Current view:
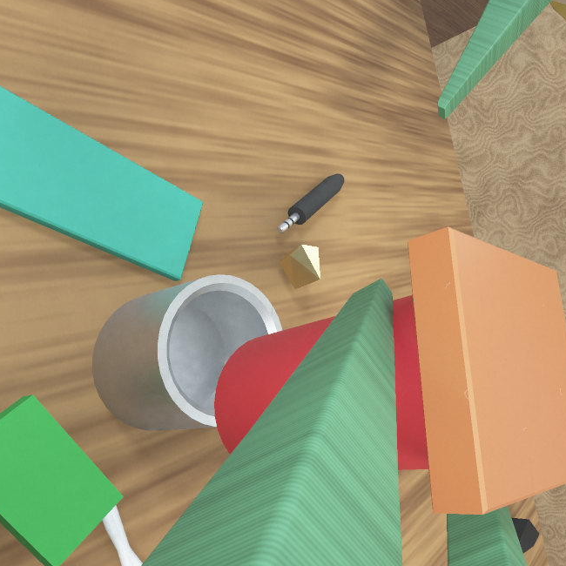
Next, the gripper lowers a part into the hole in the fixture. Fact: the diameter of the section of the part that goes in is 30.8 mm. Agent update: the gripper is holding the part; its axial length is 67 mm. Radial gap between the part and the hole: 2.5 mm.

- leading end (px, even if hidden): (269, 402)
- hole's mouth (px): (228, 348)
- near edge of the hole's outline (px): (173, 352)
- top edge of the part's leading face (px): (262, 345)
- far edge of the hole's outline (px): (274, 344)
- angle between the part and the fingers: 65°
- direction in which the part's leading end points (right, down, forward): [-0.78, 0.26, 0.57]
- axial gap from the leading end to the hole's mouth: 34.8 mm
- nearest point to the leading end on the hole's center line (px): (312, 333)
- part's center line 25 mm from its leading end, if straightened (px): (351, 395)
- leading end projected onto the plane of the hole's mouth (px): (180, 410)
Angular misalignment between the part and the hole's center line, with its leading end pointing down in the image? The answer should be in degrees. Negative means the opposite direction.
3
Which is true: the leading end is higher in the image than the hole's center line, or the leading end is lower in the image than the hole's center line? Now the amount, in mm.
15.3 mm lower
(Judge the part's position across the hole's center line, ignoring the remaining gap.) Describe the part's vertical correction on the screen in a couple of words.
Move it up
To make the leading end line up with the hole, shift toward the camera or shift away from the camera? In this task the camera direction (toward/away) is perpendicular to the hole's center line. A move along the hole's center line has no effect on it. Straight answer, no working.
away
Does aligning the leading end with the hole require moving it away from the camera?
yes
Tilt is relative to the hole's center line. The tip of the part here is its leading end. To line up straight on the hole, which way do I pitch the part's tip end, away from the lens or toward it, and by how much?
Toward the lens, 4°
